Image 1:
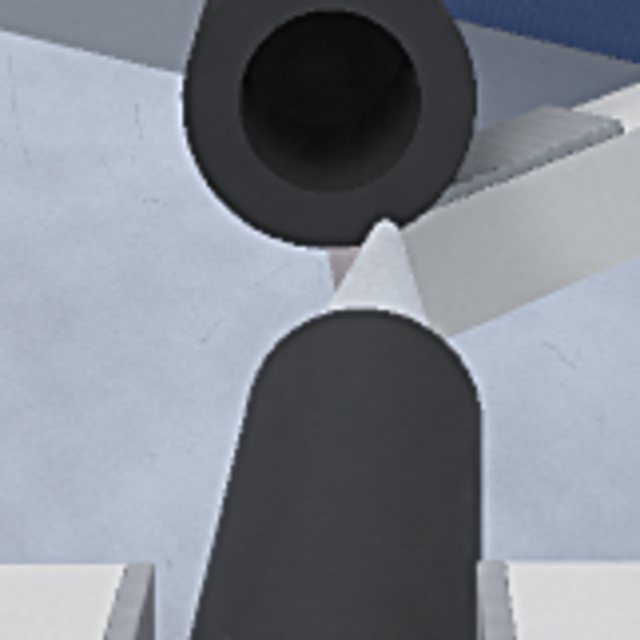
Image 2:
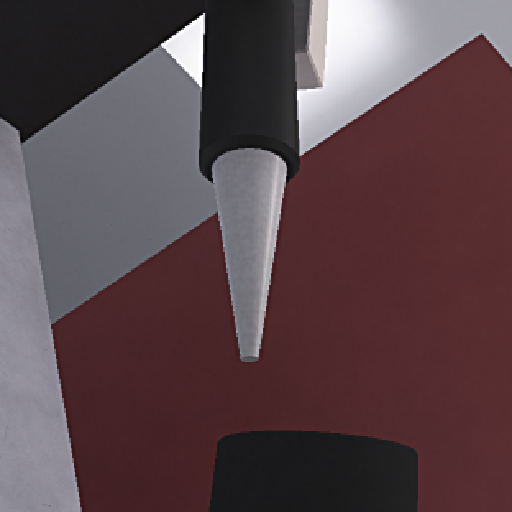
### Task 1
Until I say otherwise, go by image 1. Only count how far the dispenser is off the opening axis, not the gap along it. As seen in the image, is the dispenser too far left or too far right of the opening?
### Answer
Too far right

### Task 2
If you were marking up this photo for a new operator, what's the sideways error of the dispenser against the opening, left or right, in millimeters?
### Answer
Right, 4.2 mm

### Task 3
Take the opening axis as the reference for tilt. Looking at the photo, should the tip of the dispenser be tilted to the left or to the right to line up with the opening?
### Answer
To the left.

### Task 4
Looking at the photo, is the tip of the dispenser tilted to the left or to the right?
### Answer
To the right.

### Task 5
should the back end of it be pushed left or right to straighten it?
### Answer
right

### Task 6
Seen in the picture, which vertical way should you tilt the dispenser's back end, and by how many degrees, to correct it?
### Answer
Up, 8°

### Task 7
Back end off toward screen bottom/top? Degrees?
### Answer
Toward screen bottom, 8°

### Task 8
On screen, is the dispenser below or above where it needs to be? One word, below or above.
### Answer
below

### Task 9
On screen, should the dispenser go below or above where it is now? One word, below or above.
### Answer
above
